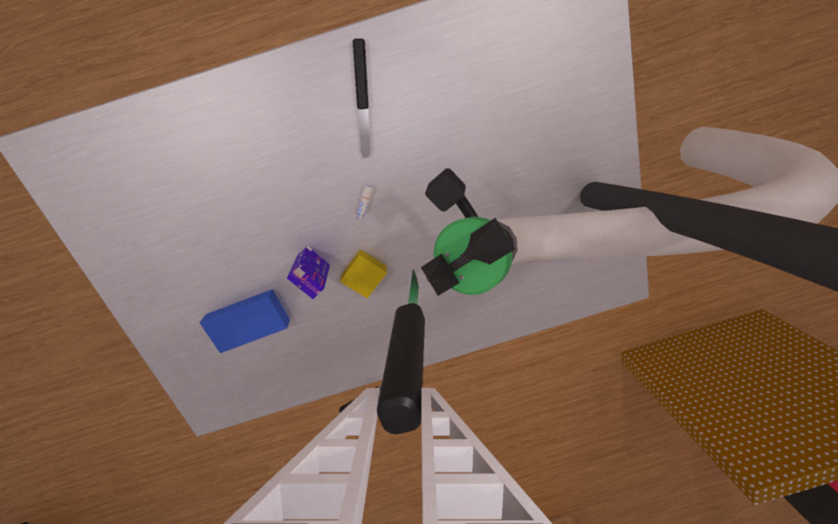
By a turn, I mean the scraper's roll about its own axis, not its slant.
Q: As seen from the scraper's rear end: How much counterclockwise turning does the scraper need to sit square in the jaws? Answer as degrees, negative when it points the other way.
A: -18
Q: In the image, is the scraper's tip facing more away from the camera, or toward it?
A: away
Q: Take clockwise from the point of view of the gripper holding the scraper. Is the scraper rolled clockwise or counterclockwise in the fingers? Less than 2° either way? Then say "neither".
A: counterclockwise
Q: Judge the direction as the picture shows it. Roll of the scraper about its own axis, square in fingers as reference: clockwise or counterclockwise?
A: counterclockwise
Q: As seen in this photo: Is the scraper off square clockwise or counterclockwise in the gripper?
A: counterclockwise
